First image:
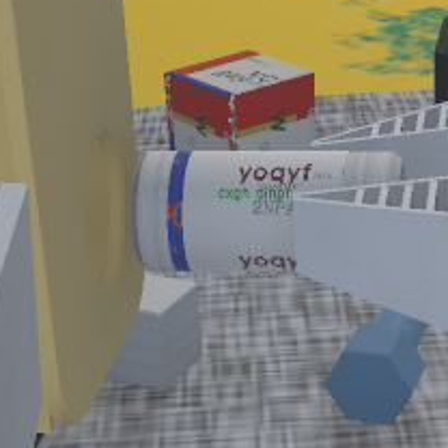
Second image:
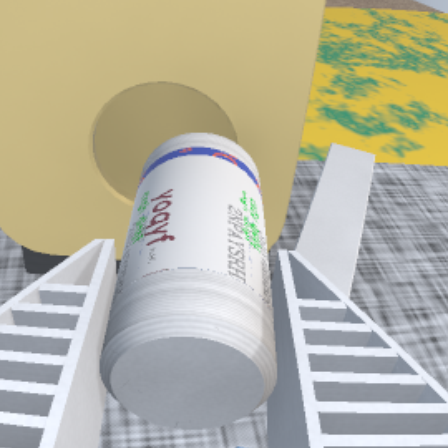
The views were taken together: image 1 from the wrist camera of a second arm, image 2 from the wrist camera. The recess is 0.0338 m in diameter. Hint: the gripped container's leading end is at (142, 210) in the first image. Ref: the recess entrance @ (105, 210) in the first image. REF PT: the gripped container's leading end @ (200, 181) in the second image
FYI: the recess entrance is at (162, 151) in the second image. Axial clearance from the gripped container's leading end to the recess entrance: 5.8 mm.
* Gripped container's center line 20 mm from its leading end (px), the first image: (229, 211)
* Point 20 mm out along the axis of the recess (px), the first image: (195, 211)
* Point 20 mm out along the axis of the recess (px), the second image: (154, 197)
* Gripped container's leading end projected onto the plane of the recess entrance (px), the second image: (201, 168)
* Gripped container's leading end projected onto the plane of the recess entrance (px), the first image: (117, 210)

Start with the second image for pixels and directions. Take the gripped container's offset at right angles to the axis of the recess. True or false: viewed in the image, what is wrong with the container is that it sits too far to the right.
True

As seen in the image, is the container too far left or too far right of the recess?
Too far right

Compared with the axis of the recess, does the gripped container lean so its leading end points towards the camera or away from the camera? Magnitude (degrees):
0°

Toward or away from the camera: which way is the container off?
Away from the camera

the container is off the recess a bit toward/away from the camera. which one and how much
away, 3 mm

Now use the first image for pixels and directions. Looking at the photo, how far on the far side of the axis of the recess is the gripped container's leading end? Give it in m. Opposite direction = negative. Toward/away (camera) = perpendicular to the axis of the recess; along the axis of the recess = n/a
0.010
